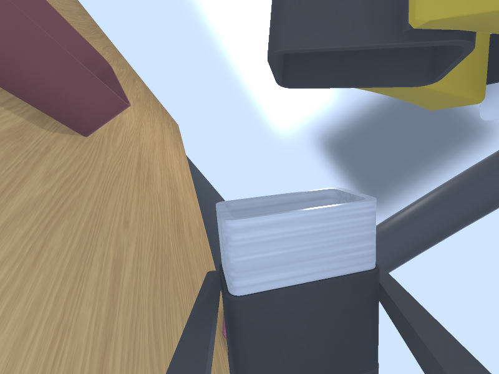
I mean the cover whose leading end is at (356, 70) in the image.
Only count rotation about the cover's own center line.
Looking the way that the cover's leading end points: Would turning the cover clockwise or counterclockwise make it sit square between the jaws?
Counterclockwise
